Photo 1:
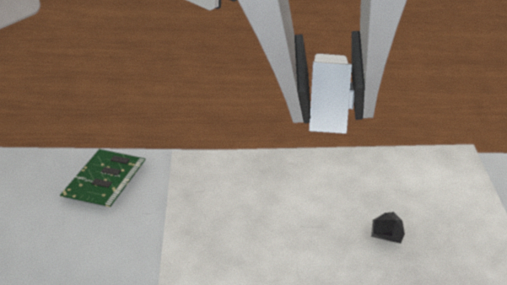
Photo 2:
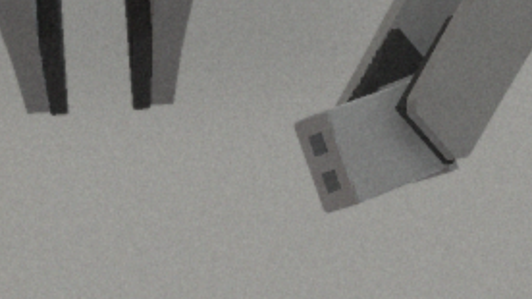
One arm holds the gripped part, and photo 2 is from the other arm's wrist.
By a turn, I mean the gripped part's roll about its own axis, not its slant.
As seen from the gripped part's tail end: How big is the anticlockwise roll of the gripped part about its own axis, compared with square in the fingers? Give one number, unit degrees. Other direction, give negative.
-8
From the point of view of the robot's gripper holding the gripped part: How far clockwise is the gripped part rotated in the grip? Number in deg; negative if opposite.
+8
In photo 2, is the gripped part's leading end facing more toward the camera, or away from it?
toward
